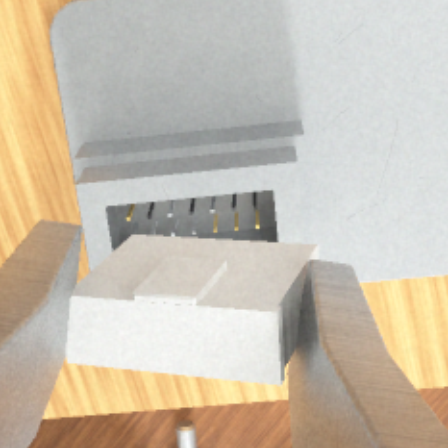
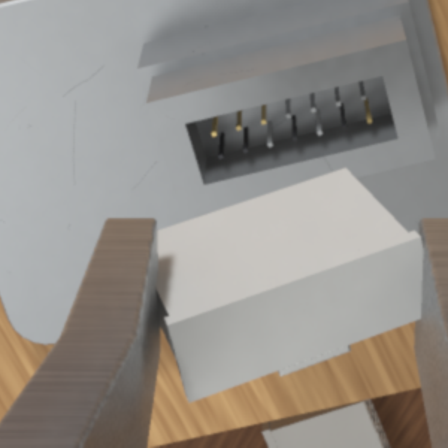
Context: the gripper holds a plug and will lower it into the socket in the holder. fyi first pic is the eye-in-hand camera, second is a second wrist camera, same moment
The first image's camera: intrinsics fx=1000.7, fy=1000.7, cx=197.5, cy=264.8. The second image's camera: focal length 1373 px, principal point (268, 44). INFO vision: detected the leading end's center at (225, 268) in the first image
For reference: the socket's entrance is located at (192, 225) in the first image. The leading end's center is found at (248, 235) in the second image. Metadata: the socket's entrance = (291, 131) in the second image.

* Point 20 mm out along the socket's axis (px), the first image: (185, 263)
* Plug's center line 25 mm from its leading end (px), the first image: (171, 333)
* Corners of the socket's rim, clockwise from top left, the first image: (105, 206), (273, 189), (278, 244), (113, 260)
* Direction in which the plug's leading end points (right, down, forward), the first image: [0.34, -0.38, 0.86]
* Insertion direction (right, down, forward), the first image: [0.05, -0.37, 0.93]
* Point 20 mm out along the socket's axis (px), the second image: (293, 185)
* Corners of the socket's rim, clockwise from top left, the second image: (184, 123), (382, 75), (398, 138), (203, 185)
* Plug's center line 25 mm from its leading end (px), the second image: (301, 313)
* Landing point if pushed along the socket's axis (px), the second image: (250, 152)
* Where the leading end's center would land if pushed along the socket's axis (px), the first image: (228, 213)
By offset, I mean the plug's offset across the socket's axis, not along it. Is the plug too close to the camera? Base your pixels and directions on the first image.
Yes.
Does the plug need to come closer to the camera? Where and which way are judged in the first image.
No.
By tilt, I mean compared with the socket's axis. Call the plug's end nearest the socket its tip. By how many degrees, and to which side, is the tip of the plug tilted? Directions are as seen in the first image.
17° to the right
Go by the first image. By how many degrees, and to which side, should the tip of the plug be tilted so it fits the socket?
17° to the left
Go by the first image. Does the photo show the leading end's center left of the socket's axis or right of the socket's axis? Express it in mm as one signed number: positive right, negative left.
6.8
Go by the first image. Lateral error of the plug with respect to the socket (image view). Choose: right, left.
Right
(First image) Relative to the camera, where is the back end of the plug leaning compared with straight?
Away from the camera
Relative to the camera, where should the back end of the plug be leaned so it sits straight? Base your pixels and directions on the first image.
Toward the camera
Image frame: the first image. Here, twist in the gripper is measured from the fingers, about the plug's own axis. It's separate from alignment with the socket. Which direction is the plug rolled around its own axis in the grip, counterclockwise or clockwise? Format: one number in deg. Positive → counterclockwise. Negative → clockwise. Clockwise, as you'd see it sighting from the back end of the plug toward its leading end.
13
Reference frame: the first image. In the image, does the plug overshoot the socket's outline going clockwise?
Yes.
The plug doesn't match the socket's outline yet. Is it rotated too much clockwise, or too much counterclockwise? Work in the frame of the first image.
It's rotated too much clockwise.
